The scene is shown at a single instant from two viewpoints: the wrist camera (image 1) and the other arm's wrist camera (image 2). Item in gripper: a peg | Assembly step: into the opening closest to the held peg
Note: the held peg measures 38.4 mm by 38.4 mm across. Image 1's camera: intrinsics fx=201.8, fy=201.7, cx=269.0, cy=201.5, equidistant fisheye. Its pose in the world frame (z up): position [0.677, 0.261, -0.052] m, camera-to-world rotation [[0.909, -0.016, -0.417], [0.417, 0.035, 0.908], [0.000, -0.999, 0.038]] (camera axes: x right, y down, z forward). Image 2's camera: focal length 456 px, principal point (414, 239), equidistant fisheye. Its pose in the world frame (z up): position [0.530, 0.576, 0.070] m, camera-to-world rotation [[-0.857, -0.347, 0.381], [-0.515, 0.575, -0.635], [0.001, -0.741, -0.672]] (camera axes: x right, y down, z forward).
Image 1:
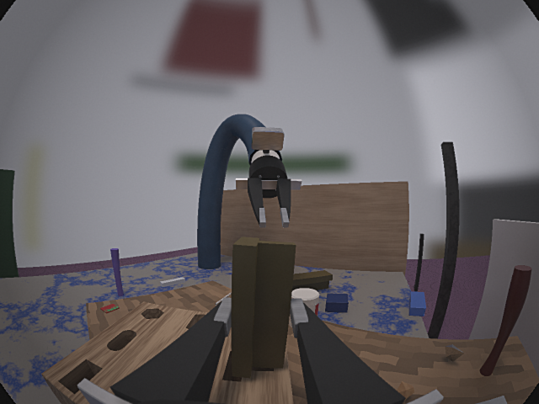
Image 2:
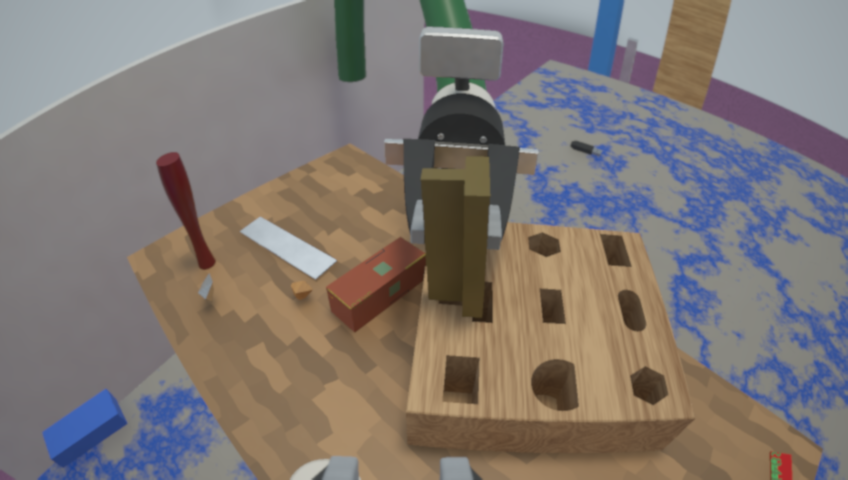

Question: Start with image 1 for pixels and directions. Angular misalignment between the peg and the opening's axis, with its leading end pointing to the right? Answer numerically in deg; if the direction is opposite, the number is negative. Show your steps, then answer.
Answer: Leading end at (259, 363)
50 mm back along its center line: (262, 314)
If it were straight, that would be at (257, 314)
The difference has a component of 4.3 px to the right
At about 1.39 px/mm, that's 4.3 / 1.39 = 3.1 mm
Its top leans asin(3.1 / 50) = 4° that way, so its leading end points to the left
=> -4
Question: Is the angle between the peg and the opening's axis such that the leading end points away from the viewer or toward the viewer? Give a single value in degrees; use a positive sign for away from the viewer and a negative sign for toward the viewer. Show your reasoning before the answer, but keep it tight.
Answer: If it were straight, the peg would be seen about 46° from end-on
It's seen about 47° from end-on
Its top leans 47 - 46 = 1° away from the viewer, so its leading end points toward the viewer
=> -1
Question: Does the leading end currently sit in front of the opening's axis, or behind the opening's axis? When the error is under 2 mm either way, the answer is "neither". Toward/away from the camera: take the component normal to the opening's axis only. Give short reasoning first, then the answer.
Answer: Image 1: leading end at (259, 363), opening at (249, 366)
Image 2: leading end at (455, 295), opening at (465, 299)
Let g be the gap along the axis, d the offset away from image 1's camera, and s the offset to the right in image 1
s ≈ 7.7 mm
In image 1 it looks 2.3 mm out along the axis: 0.71 g + 0.7 d - 0.02 s = 2.3
In image 2 it looks 2.4 mm out along the axis: 0.65 g - 0.75 d - 0.12 s = 2.4
Solving: g = 4.2 mm, d = -0.8 mm
=> neither
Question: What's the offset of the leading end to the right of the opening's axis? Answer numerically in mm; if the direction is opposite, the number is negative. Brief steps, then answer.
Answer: Leading end at (259, 363), opening at (249, 366)
Gap along the axis ≈ 4.2 mm
Pushed straight in, it lands at (259, 366)
Its miss has a component of 9.4 px to the right
Scale that way ≈ 1.22 px/mm
Offset = 9.4 / 1.22 = 7.7 mm
=> 7.7
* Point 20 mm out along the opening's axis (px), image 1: (248, 349)
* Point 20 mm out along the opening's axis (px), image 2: (468, 281)
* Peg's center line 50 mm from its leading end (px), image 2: (455, 244)
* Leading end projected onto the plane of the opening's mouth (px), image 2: (455, 298)
